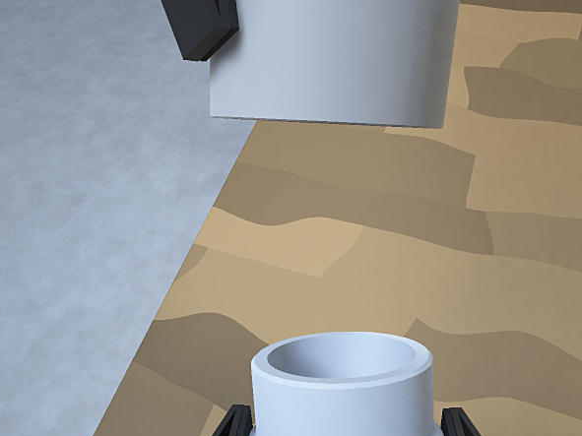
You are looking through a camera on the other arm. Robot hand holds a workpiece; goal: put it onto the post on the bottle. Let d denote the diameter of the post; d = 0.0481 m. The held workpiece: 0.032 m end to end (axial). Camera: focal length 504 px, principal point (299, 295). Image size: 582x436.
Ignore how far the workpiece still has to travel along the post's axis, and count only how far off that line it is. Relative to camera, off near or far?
Near
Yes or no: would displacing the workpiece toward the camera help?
No
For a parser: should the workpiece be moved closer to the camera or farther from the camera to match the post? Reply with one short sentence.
It should be moved farther from the camera.
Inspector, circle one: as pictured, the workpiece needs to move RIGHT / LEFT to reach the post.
Right
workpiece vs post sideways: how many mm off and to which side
1 mm, left
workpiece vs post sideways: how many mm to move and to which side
1 mm, right
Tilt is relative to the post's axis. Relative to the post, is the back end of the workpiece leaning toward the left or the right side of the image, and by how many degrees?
Toward the right side, 6.5 degrees
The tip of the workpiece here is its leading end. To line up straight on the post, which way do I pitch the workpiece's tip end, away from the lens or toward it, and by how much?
Toward the lens, 8.3°
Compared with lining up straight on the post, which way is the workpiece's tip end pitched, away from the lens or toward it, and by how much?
Away from the lens, 8.3°
